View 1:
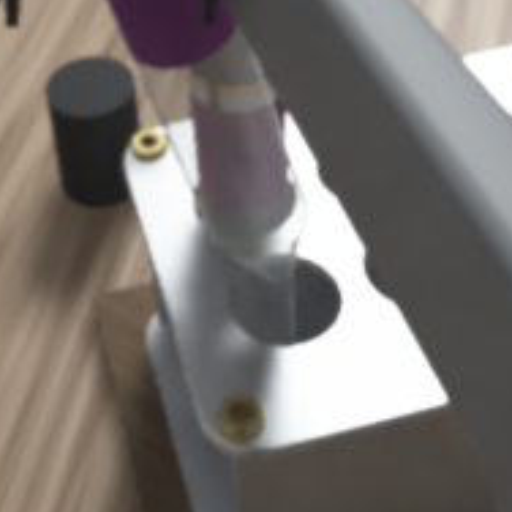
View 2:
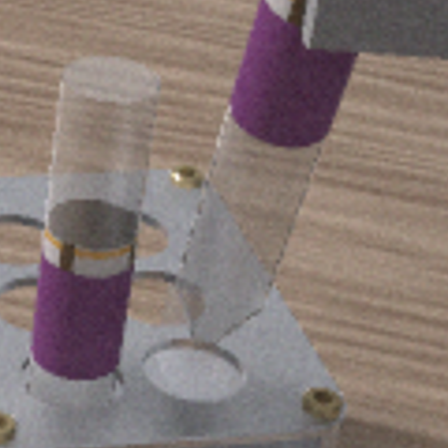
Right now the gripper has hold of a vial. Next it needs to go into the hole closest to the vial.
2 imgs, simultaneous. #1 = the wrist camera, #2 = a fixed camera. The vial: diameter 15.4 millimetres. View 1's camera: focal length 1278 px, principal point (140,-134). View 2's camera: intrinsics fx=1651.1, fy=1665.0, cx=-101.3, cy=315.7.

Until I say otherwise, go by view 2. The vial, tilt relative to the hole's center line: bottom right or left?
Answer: left
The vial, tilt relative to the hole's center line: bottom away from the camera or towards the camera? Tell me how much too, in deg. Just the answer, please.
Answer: 12 deg away
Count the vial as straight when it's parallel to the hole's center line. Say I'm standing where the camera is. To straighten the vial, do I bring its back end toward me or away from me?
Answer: Away
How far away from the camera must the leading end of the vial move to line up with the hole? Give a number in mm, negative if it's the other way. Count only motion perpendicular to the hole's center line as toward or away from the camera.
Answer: +0.5
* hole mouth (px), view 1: (285,298)
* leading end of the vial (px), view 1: (280,273)
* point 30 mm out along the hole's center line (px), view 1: (278,156)
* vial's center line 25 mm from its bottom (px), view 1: (237,164)
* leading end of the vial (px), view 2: (203,341)
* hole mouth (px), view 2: (193,369)
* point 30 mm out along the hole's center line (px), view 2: (220,224)
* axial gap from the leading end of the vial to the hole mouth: 6.5 mm
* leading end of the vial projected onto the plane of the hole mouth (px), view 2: (197,371)
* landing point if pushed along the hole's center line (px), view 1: (281,301)
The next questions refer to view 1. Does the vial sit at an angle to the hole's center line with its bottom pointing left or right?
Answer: right
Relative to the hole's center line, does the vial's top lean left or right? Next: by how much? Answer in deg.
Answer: 12 deg left
